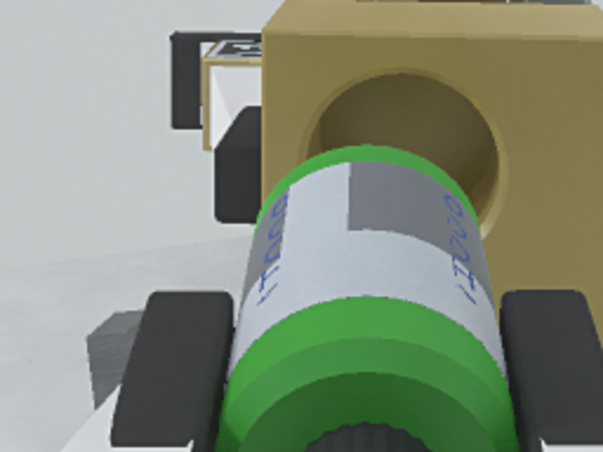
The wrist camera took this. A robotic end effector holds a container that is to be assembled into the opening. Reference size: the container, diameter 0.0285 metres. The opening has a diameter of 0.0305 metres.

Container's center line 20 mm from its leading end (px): (367, 342)
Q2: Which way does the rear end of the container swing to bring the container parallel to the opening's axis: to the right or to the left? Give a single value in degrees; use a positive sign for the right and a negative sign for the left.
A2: -5
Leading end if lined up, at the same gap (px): (391, 257)
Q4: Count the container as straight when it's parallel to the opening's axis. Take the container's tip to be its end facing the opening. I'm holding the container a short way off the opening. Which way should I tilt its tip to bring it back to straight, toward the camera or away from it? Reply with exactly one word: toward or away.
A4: away
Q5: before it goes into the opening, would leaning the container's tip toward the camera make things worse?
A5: yes
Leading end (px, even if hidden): (367, 240)
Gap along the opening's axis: 32 mm
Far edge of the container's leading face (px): (353, 323)
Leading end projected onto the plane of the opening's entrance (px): (382, 157)
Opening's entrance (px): (402, 171)
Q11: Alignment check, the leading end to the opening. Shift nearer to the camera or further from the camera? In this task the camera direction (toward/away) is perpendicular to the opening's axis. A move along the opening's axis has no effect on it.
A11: Further
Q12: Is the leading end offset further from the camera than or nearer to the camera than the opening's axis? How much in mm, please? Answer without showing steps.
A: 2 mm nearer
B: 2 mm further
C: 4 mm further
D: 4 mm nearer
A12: A
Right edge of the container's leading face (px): (462, 251)
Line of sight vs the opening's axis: 19°
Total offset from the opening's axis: 4 mm
